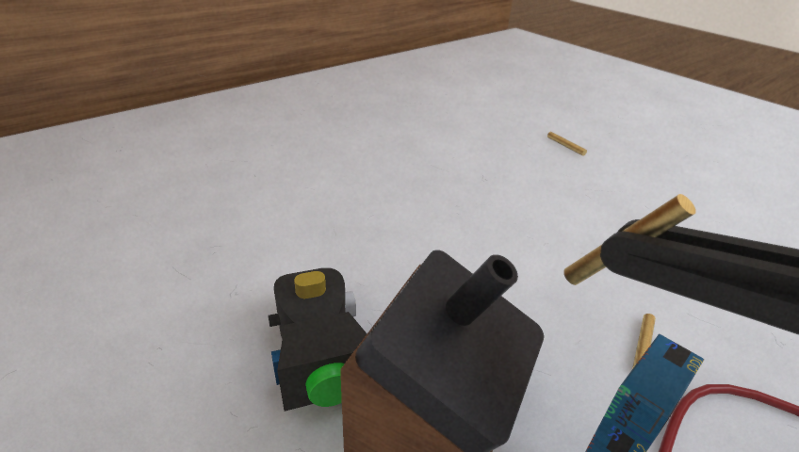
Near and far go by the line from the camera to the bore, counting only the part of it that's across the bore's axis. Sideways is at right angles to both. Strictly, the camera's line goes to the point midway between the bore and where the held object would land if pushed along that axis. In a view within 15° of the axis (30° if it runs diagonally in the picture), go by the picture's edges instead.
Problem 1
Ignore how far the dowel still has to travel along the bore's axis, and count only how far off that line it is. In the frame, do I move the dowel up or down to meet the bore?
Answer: up

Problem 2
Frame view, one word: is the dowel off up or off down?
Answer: down

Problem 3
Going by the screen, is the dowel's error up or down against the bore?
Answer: The error is down on the screen.

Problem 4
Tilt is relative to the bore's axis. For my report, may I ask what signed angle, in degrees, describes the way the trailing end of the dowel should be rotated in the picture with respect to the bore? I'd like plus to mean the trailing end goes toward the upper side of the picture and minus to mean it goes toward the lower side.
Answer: +5.5°

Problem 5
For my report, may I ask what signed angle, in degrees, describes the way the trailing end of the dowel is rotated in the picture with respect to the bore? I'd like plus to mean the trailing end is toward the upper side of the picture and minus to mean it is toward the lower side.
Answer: -5.5°

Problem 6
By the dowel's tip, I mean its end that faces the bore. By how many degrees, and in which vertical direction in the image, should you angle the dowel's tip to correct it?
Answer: 5.5° down

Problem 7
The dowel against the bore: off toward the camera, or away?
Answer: away

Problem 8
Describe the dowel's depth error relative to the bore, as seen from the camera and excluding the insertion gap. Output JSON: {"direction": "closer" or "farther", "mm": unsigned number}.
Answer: {"direction": "farther", "mm": 25}

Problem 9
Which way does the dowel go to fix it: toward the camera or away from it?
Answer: Toward the camera, 25 mm.
